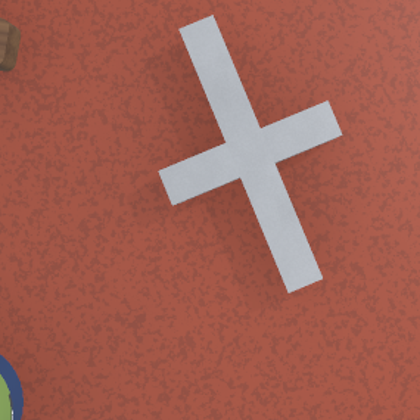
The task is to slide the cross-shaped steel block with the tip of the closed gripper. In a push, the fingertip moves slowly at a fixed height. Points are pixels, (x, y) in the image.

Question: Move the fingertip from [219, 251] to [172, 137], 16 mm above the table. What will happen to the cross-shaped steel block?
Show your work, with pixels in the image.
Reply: In the image, it goes mostly up.
The center of mass is at [250, 153].
The push's line passes left of the center of mass.
Pushing up, left of the center of mass, turns it clockwise.
Answer: It slides, and turns clockwise by about 30° (seen from above).
